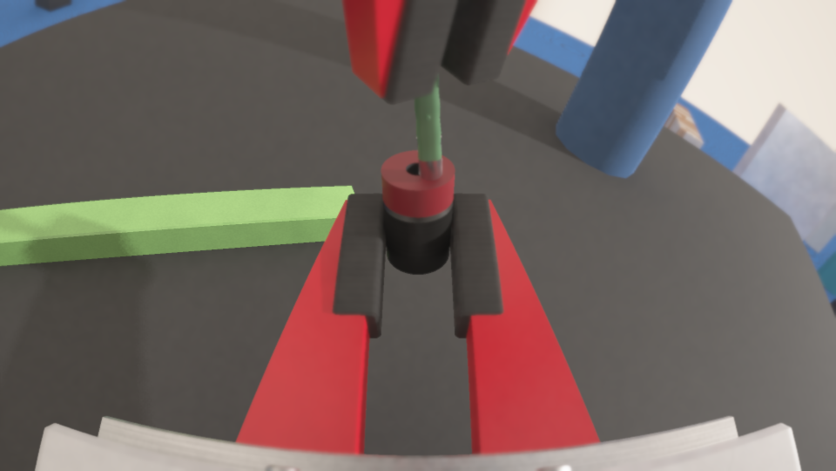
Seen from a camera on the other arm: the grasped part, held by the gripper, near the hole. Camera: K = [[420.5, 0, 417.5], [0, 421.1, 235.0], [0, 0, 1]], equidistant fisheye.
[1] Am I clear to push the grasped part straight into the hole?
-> Not yet. Swing the grasped part's tail end 3° to the right and 3° away from the viewer, pivoting on its tip. Shift the grasped part 3 mm to the left and 3 mm away from the viewer. Then slide it straight in.
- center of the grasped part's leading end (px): (430, 174)
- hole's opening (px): (418, 168)
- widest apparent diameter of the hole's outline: 24 px
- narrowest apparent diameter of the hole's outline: 13 px
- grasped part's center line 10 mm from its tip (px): (428, 129)
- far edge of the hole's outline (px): (418, 162)
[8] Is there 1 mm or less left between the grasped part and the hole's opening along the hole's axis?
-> yes
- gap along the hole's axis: 1 mm
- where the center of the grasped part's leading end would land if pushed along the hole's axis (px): (430, 176)
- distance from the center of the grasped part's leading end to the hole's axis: 4 mm
